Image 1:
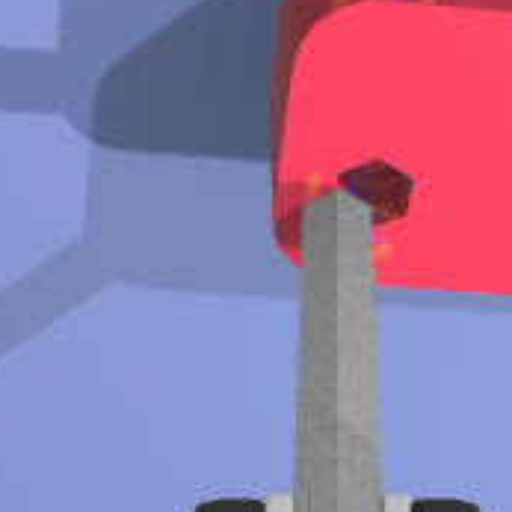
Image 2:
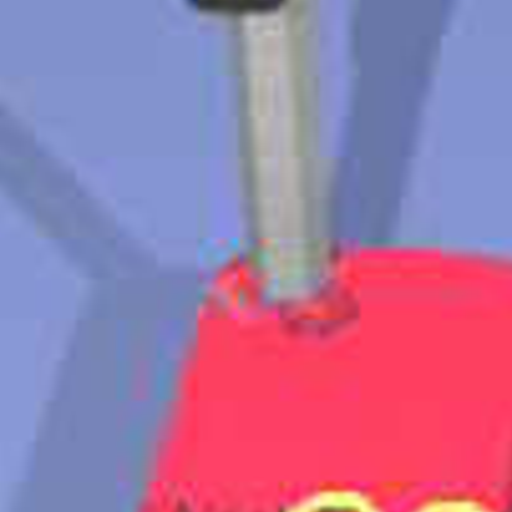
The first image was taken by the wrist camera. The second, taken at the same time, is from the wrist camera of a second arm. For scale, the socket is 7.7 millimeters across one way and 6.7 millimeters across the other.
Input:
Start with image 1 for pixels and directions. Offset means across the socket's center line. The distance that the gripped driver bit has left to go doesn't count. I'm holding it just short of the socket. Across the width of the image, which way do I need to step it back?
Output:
To the right.
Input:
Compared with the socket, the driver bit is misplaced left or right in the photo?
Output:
Left
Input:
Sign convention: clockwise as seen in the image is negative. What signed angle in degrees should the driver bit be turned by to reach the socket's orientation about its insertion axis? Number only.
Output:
-8
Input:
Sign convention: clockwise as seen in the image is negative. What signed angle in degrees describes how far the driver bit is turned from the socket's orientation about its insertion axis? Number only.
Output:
8
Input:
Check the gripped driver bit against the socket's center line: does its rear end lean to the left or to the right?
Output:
left
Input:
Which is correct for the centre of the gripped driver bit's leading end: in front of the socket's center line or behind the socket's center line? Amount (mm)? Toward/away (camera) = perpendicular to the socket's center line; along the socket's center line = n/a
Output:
2 mm behind
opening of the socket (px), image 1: (372, 194)
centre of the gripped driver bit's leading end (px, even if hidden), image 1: (337, 219)
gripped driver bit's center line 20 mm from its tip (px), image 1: (337, 377)
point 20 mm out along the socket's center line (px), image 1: (394, 349)
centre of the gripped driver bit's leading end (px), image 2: (290, 282)
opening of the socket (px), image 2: (315, 309)
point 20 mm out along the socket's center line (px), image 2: (298, 127)
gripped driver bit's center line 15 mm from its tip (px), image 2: (279, 140)
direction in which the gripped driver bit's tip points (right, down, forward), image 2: [0.03, 0.82, 0.57]
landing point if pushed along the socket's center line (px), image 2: (291, 284)
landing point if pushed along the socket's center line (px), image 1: (337, 217)
